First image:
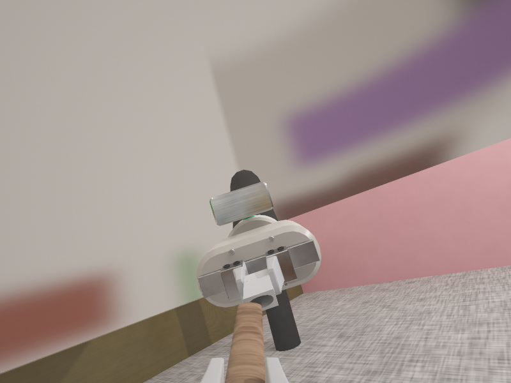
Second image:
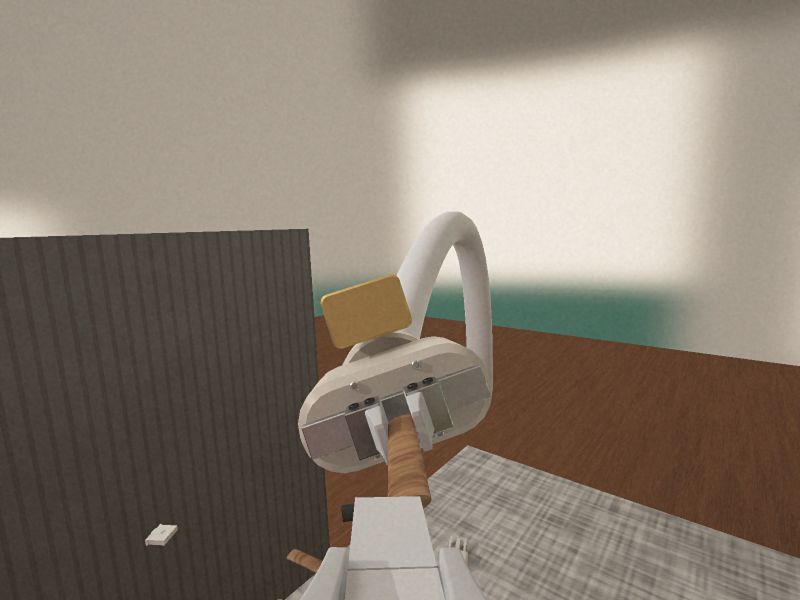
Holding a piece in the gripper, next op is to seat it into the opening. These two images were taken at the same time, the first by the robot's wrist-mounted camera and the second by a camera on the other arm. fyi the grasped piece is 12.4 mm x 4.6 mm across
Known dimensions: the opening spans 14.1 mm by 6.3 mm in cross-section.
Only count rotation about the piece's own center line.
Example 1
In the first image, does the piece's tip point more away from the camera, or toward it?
away
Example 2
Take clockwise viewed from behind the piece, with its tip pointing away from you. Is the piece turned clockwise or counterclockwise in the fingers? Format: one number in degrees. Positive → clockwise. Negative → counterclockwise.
0.0
